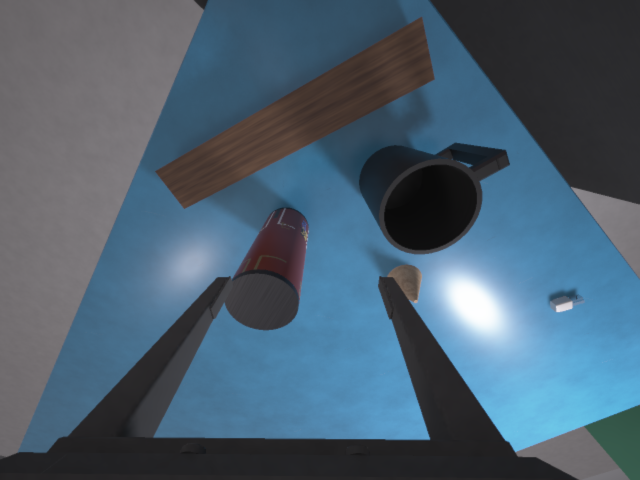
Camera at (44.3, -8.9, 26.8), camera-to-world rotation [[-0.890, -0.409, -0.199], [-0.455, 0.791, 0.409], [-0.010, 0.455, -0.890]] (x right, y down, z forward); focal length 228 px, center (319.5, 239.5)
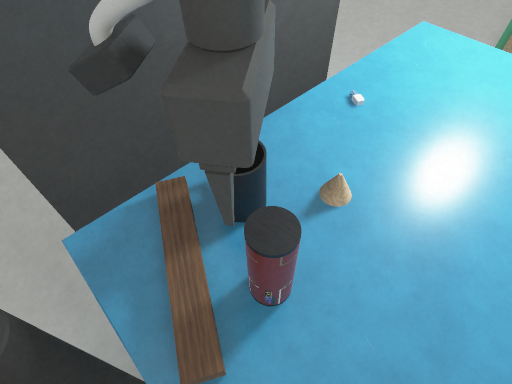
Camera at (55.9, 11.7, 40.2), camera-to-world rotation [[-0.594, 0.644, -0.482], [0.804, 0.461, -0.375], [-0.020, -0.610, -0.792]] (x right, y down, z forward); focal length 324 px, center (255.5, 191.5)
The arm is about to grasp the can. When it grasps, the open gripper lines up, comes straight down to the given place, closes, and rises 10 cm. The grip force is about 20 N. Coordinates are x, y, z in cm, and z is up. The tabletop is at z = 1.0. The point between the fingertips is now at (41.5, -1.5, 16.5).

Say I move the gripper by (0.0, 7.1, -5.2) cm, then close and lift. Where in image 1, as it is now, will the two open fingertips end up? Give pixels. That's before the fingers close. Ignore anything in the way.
(228, 303) and (320, 303)

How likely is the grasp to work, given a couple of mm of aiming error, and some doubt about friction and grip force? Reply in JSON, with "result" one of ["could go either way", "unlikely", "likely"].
{"result": "unlikely"}

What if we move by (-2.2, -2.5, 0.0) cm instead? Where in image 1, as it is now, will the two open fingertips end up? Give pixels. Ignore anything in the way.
(285, 262) and (439, 262)

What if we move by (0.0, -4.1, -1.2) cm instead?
(262, 213) and (416, 212)

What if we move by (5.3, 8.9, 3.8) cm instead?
(59, 409) and (213, 410)

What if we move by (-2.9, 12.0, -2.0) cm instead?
(231, 377) and (325, 377)
